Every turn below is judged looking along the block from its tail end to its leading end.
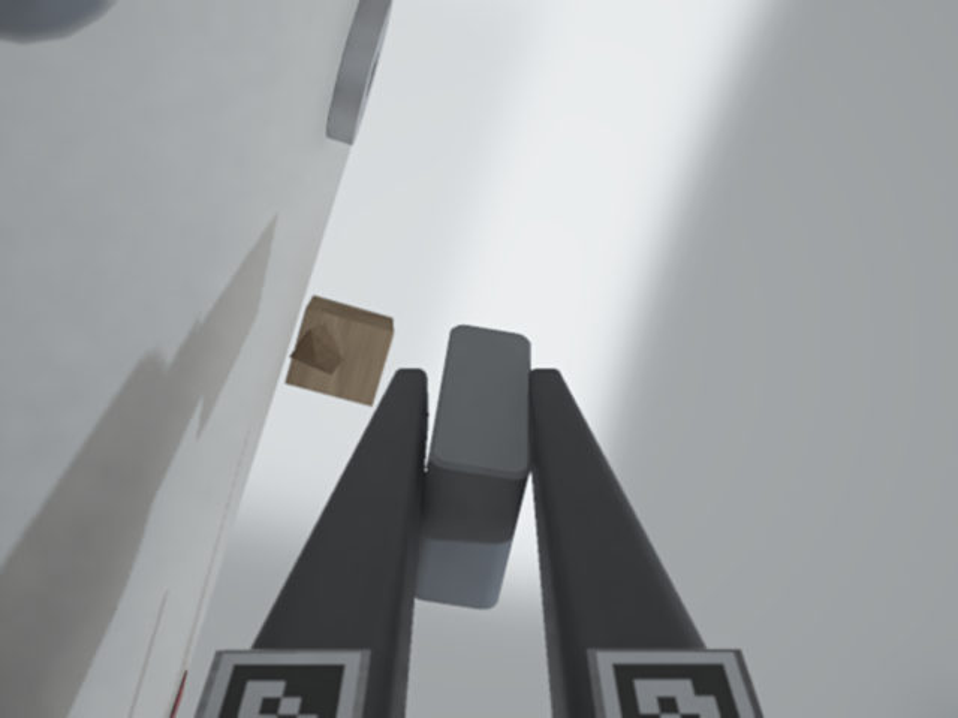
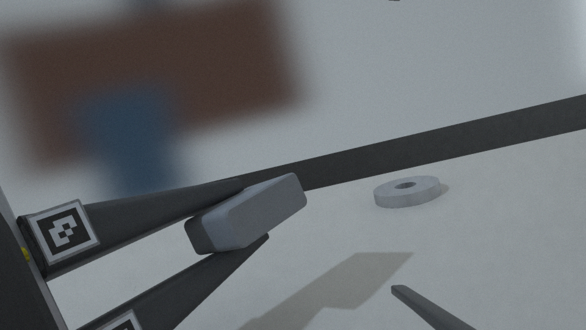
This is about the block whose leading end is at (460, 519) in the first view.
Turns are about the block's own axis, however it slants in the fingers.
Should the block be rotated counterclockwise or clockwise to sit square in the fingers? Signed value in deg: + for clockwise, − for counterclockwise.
-4
